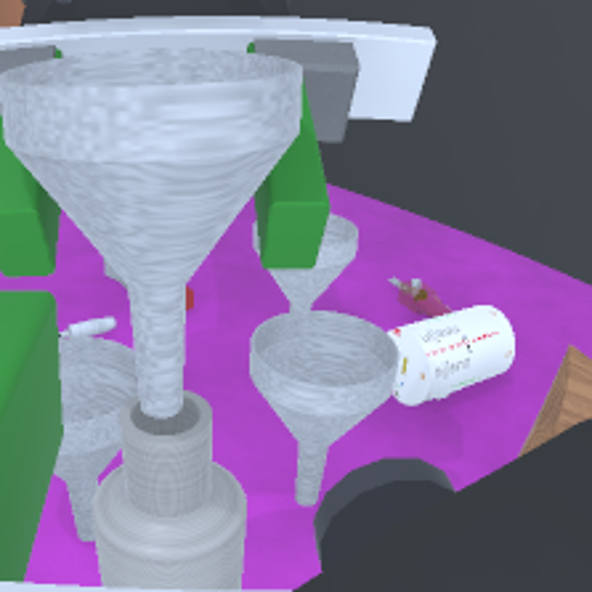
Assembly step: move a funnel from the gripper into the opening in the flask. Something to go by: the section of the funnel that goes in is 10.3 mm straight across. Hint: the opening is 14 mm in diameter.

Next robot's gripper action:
It's lined up and straight, so push it straight in.
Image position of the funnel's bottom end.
[161, 405]
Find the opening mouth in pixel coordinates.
[165, 414]
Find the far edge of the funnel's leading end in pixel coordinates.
[161, 393]
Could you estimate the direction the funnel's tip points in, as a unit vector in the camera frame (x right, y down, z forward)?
[0.02, 0.82, 0.58]
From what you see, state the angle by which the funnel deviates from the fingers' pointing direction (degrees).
59
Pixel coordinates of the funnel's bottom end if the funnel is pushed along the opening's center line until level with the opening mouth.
[161, 414]
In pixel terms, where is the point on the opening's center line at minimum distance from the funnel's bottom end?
[165, 405]
